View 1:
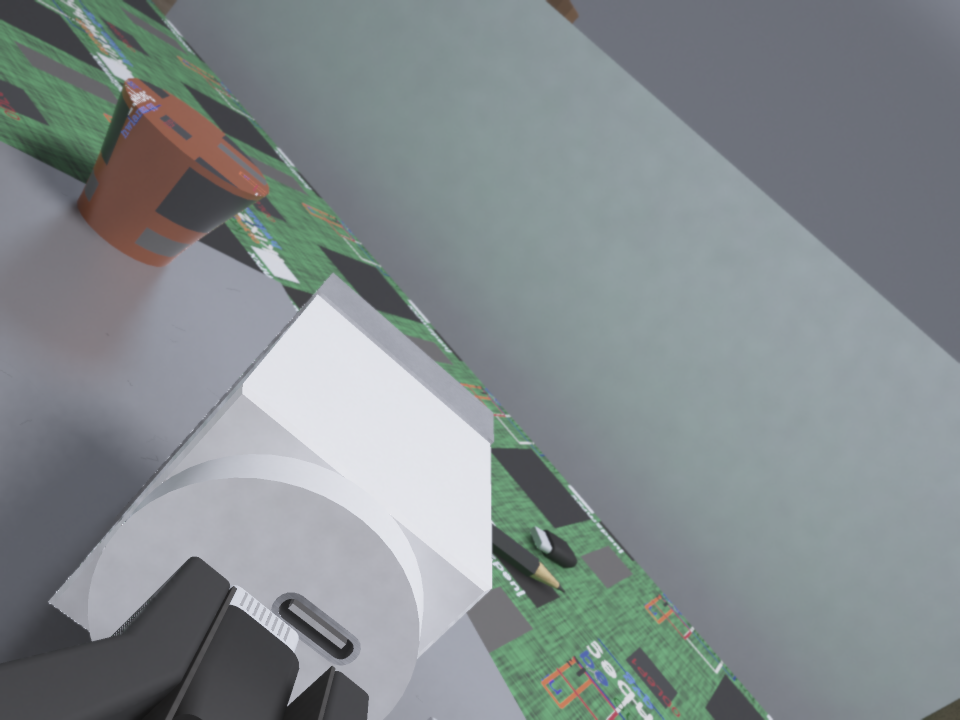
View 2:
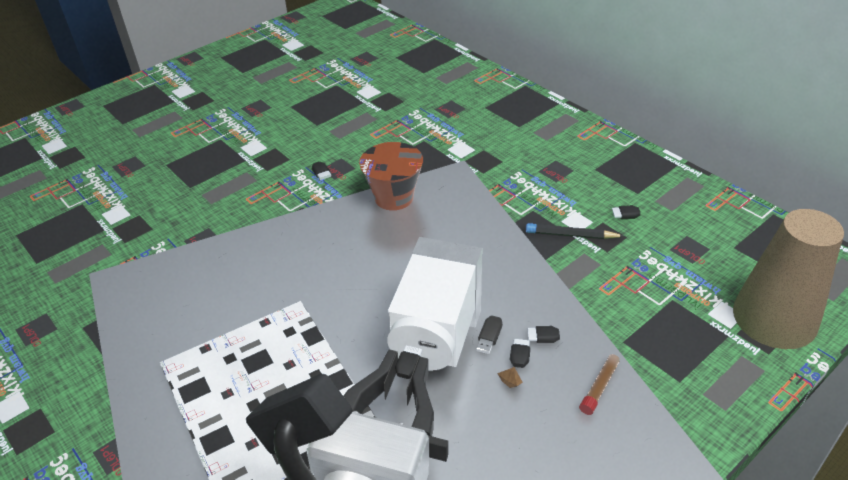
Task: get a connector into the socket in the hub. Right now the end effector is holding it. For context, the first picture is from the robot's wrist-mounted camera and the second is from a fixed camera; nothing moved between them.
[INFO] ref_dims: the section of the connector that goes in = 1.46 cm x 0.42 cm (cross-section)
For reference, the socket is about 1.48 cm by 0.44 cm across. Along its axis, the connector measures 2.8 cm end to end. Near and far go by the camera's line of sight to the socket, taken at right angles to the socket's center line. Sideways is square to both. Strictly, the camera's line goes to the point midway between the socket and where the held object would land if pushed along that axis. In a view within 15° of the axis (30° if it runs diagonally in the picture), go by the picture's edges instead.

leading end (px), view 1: [260, 616]
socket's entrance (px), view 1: [316, 629]
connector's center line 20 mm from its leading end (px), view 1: [223, 701]
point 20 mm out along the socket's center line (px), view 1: [290, 709]
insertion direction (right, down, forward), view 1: [0.00, -0.29, 0.96]
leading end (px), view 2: [413, 348]
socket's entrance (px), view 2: [428, 344]
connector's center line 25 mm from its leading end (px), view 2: [404, 372]
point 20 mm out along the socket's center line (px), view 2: [420, 363]
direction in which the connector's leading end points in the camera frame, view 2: [0.28, -0.66, 0.69]
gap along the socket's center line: 0.0069 m
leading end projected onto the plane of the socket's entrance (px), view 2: [416, 342]
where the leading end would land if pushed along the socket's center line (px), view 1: [270, 592]

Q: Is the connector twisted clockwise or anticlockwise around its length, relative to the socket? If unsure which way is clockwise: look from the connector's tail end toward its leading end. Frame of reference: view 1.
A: clockwise

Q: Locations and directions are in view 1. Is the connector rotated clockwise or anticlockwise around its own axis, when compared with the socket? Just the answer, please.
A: clockwise

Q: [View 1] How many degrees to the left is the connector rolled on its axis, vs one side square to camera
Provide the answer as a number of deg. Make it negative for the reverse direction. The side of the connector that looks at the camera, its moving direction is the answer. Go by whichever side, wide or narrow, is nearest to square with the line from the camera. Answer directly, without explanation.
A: -21

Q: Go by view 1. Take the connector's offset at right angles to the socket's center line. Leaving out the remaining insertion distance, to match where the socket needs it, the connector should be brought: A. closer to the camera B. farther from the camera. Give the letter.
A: B

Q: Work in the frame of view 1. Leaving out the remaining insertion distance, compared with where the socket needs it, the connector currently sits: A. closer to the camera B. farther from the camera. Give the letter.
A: A
